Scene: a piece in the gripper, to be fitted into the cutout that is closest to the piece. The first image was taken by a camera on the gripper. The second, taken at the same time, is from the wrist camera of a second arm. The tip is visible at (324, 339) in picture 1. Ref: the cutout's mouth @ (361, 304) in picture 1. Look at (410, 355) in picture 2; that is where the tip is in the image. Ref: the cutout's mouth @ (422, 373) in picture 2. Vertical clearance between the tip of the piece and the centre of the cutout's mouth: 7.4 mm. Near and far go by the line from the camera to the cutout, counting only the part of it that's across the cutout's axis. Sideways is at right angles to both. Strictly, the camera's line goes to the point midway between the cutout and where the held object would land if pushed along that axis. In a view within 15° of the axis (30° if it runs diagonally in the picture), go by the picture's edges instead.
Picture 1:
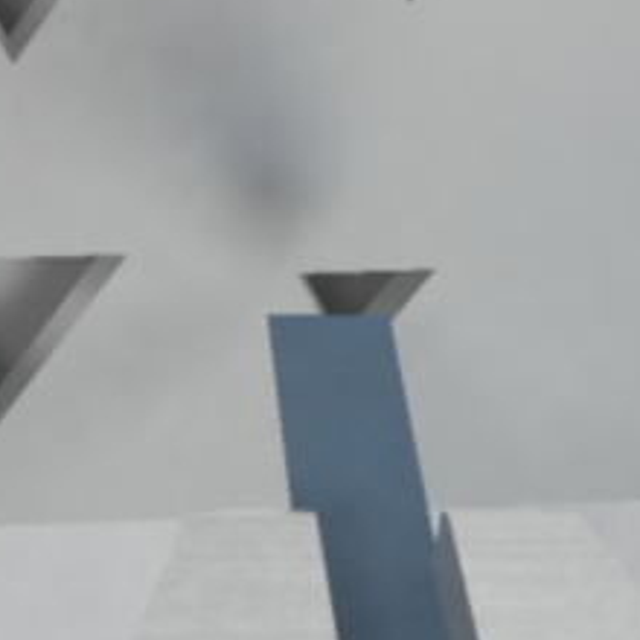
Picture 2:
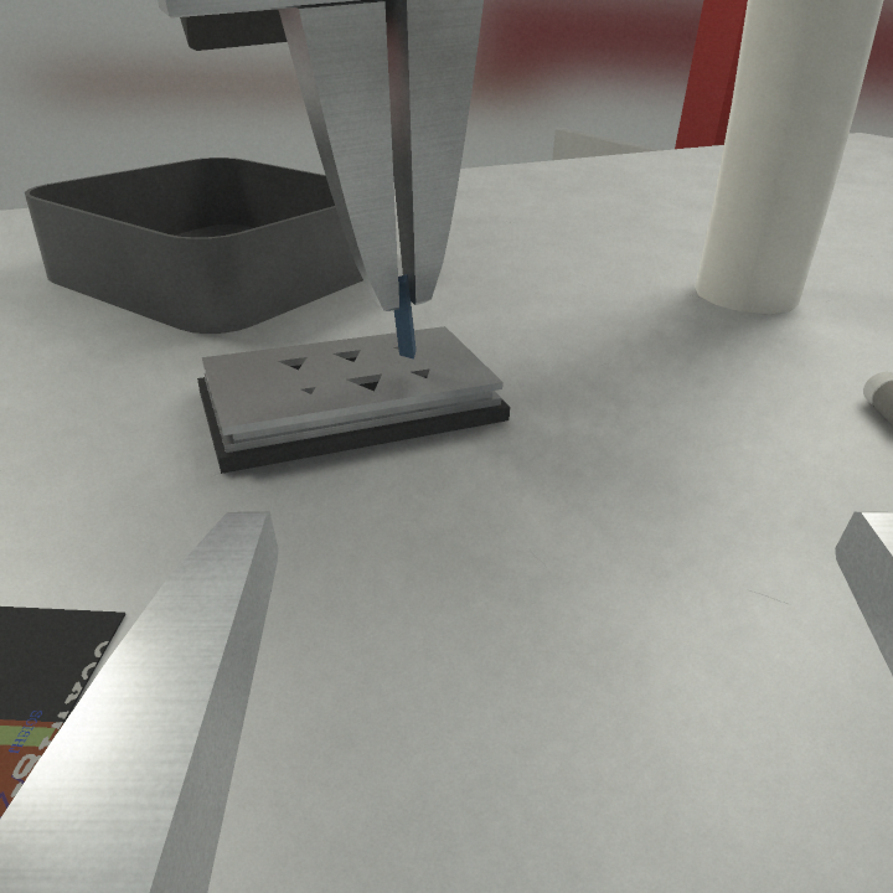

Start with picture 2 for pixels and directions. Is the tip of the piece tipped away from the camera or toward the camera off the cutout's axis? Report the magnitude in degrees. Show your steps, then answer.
If it were straight, the piece would be seen about 65° from end-on
It's seen about 63° from end-on
Its rear end leans 65 - 63 = 2° toward the camera, so its tip points away from the camera
Answer: 2° away

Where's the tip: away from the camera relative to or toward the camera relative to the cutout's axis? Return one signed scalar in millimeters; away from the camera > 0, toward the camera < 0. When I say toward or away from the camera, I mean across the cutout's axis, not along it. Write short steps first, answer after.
Picture 2: tip at (410, 355), cutout at (422, 373)
Picture 1: tip at (324, 339), cutout at (361, 304)
Let g be the gap along the axis, d the offset away from picture 2's camera, and s the offset to the right in picture 2
s ≈ -5.1 mm
In picture 2 it looks 7.1 mm out along the axis: 0.9 g + 0.44 d = 7.1
In picture 1 it looks 1.3 mm out along the axis: 0.63 g - 0.55 d + 0.55 s = 1.3
Solving: g = 7.4 mm, d = 1.0 mm
Answer: 1.0

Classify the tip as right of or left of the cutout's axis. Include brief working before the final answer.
Tip at (410, 355), cutout at (422, 373)
Gap along the axis ≈ 7.4 mm
Pushed straight in, it lands at (409, 371)
Its miss has a component of 12.3 px left
Scale that way ≈ 2.38 px/mm
Offset = 12.3 / 2.38 = 5.2 mm
Answer: Left

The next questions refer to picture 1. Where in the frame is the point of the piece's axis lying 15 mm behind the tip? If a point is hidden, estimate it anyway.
(349, 496)

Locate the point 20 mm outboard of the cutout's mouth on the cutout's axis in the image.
(437, 503)

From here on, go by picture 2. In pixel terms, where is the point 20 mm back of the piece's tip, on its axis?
(404, 310)

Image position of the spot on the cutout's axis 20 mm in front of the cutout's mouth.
(423, 328)

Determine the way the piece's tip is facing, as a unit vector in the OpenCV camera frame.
[0.07, 0.82, 0.57]

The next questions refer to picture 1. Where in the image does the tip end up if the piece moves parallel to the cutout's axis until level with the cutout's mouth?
(300, 271)

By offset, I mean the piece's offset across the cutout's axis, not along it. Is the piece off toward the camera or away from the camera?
toward the camera

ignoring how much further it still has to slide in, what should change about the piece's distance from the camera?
make it farther
